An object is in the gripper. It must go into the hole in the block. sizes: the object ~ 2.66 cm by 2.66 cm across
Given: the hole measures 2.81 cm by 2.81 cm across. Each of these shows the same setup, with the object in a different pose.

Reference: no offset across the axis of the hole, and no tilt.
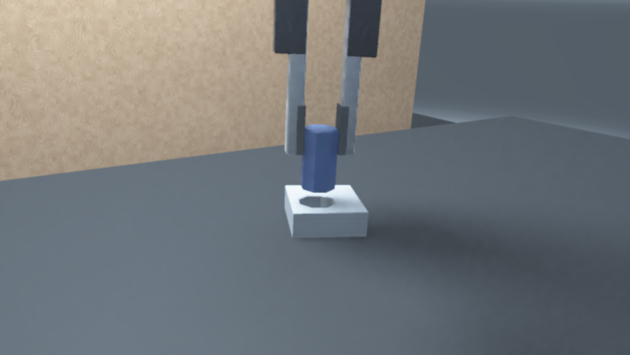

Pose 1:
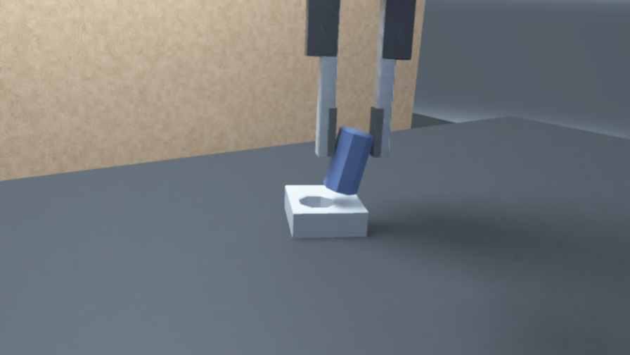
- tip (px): [339, 189]
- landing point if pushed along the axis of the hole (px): [338, 202]

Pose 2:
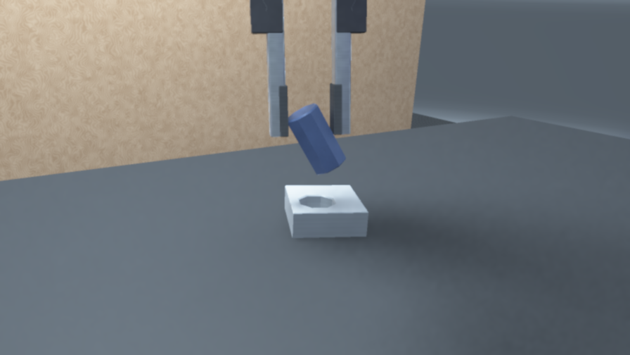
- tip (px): [330, 165]
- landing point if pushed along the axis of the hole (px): [328, 201]

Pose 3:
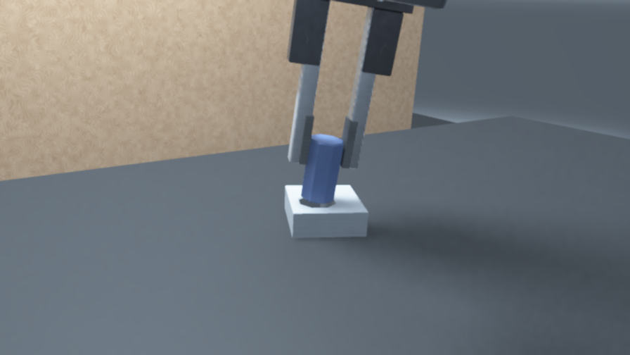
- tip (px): [317, 197]
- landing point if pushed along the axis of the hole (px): [316, 201]

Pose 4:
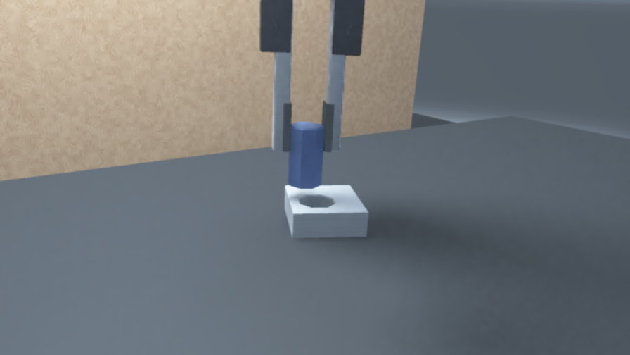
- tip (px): [304, 184]
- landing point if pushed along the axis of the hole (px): [303, 196]

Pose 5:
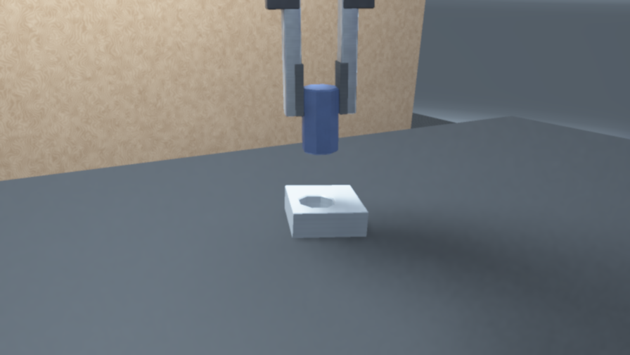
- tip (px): [320, 150]
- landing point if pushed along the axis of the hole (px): [317, 201]

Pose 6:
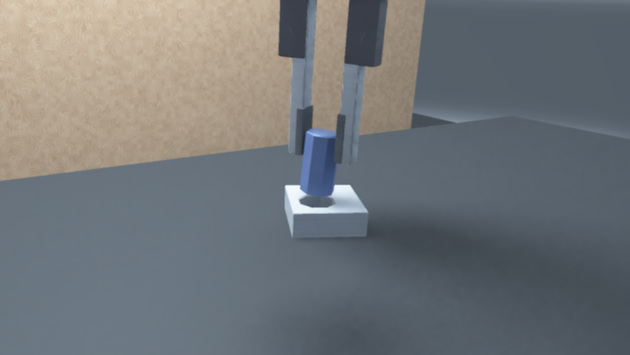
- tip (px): [316, 191]
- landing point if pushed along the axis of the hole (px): [316, 199]

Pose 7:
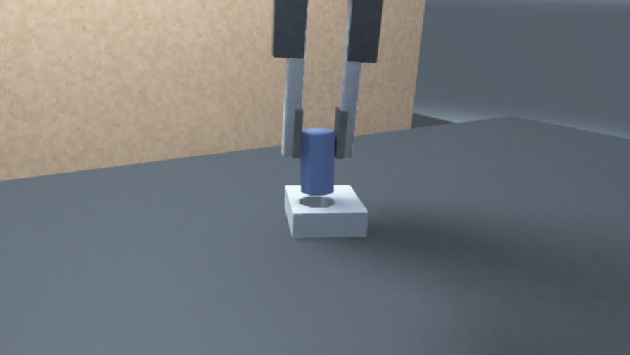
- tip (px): [317, 191]
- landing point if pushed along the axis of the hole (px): [316, 200]
